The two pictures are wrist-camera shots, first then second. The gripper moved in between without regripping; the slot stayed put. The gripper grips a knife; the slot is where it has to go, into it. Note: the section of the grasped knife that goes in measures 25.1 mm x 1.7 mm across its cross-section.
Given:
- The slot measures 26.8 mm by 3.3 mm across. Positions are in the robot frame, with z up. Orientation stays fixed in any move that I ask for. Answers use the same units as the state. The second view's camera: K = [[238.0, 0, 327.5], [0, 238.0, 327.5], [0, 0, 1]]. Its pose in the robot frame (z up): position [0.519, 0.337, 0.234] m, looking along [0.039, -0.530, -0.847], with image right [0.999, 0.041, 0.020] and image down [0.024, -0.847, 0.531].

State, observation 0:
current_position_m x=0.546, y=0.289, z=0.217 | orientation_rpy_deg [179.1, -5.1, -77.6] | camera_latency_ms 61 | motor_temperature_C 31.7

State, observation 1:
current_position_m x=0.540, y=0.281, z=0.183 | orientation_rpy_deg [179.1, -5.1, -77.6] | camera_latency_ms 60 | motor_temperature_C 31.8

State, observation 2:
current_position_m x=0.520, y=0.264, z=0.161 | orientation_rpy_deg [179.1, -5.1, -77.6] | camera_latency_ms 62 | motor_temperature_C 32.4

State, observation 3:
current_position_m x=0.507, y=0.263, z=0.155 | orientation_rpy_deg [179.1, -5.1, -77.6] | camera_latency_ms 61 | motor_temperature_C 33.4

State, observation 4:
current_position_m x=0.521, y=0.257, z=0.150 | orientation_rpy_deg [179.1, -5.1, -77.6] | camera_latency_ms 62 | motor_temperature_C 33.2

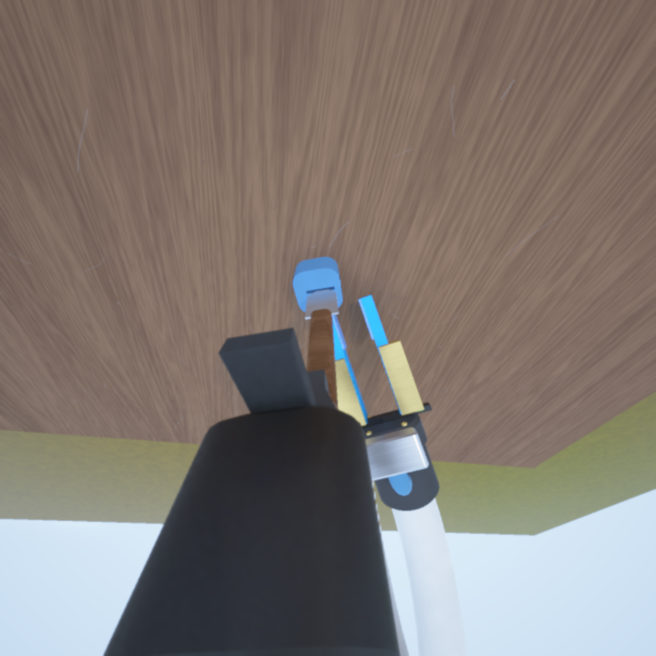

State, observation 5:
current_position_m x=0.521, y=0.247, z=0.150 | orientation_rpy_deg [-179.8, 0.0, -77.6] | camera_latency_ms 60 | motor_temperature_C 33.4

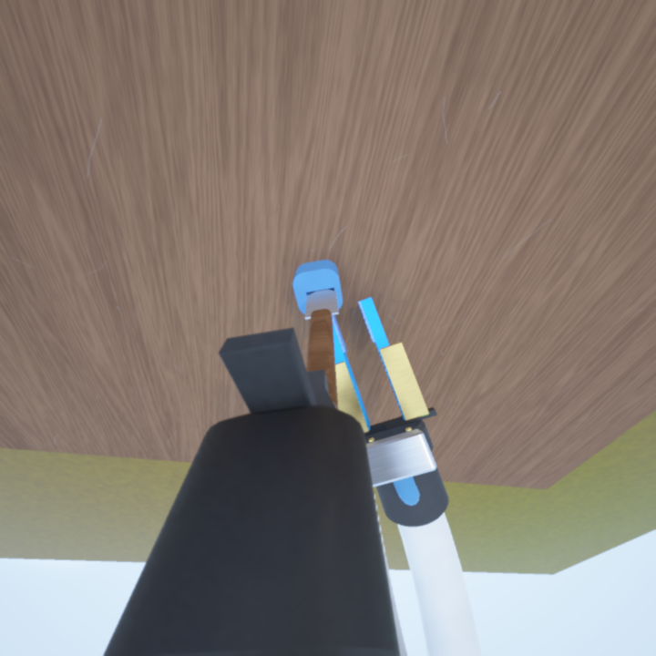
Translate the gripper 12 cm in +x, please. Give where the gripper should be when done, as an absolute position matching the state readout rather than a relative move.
x=0.641, y=0.247, z=0.150

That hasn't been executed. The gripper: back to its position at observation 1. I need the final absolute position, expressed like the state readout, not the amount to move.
x=0.540, y=0.281, z=0.183

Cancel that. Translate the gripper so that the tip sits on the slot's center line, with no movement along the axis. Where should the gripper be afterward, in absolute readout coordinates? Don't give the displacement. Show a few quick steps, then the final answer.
Now at x=0.521, y=0.247, z=0.150
Move by x=-0.001, y=-0.006, z=0.000
x: 0.521 - 0.001 = 0.520
y: 0.247 - 0.006 = 0.241
z: 0.150 + 0.000 = 0.150
Answer: x=0.520, y=0.241, z=0.150
